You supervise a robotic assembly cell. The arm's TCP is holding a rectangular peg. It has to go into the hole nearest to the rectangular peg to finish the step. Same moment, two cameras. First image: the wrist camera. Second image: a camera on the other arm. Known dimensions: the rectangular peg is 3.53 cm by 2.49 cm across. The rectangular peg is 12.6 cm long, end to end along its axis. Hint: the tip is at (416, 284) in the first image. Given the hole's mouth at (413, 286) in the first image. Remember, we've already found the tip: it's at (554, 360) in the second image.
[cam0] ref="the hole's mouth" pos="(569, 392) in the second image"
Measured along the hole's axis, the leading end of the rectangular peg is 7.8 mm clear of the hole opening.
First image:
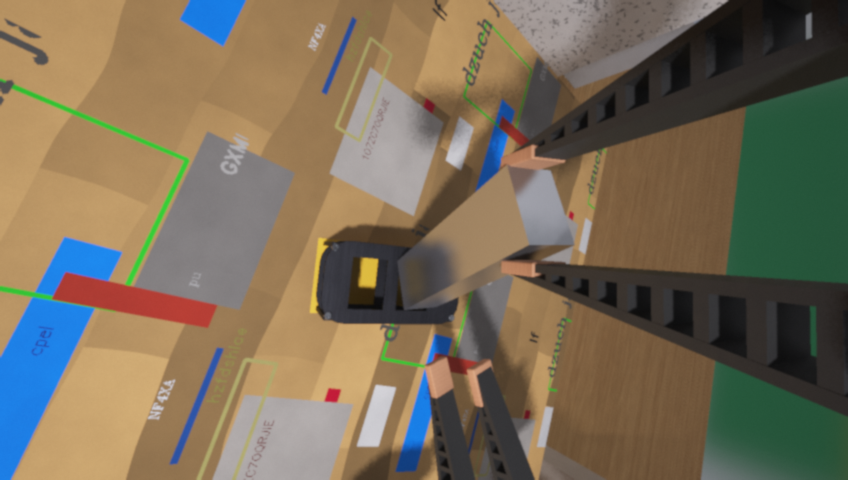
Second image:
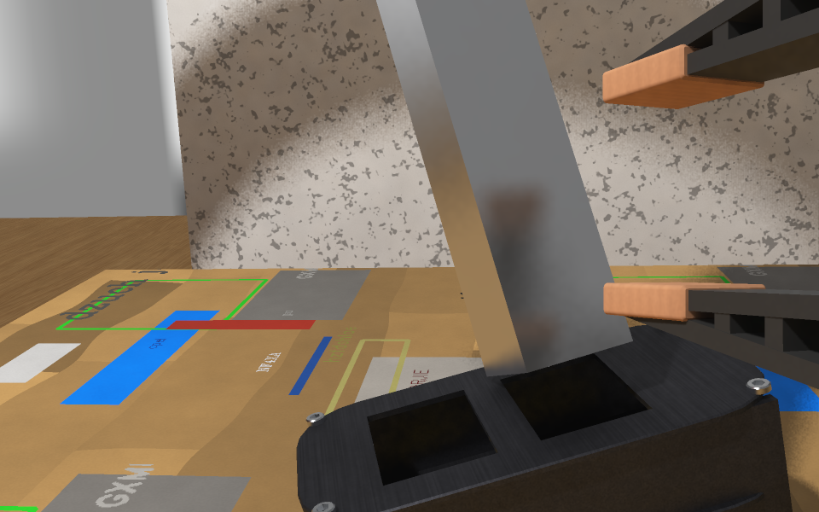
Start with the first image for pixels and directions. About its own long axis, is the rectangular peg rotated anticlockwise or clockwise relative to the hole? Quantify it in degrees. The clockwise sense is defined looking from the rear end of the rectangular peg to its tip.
6.3° anticlockwise
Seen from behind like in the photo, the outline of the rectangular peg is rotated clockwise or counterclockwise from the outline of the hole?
counterclockwise
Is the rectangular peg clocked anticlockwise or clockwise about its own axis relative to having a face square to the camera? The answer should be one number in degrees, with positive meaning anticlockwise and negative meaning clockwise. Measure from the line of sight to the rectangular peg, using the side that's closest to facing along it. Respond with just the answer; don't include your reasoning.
-26.2
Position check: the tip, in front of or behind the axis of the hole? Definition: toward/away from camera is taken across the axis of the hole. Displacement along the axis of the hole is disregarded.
In front
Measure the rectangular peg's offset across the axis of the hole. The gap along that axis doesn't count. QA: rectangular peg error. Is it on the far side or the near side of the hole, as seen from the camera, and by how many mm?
Near side, 1.9 mm
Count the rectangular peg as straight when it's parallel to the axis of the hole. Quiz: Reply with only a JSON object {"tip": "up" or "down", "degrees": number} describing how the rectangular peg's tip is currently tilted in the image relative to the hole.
{"tip": "down", "degrees": 20.7}
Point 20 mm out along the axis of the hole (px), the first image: (425, 290)
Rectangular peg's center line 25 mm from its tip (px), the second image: (523, 258)
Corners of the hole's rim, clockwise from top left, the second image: (499, 379), (594, 353), (652, 408), (540, 440)
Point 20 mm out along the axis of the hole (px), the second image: (554, 314)
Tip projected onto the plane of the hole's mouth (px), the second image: (560, 390)
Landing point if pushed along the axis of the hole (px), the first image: (412, 282)
